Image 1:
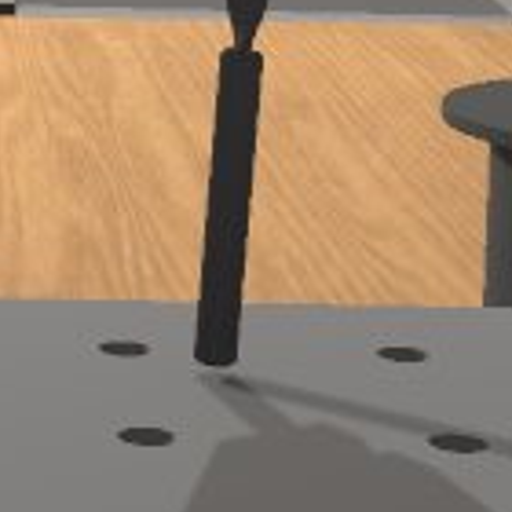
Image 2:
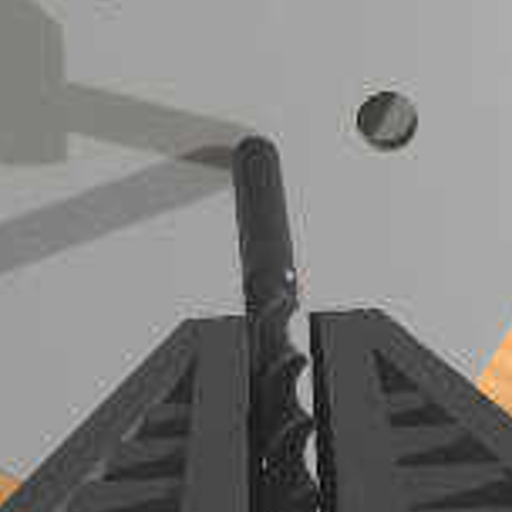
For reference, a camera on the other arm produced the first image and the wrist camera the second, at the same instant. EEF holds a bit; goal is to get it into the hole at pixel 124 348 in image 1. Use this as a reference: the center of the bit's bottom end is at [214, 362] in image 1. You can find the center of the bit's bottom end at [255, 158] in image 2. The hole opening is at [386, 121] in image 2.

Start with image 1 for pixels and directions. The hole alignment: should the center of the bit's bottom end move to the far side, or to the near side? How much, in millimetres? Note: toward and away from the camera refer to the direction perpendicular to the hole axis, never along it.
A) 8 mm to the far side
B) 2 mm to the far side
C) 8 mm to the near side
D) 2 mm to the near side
A
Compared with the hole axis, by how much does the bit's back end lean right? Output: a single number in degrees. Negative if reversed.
3
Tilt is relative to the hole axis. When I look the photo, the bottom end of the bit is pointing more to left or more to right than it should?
left
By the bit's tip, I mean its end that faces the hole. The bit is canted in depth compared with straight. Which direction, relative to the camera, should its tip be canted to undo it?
Away from the camera
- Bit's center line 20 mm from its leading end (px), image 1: [233, 152]
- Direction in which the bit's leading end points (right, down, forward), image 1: [-0.08, 1.00, 0.05]
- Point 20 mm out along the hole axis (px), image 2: [403, 182]
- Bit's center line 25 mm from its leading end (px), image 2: [268, 268]
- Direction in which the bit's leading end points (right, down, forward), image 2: [-0.01, -0.30, 0.95]
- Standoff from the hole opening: 1 mm
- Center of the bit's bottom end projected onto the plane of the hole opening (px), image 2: [254, 154]
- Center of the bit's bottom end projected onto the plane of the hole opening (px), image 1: [214, 375]
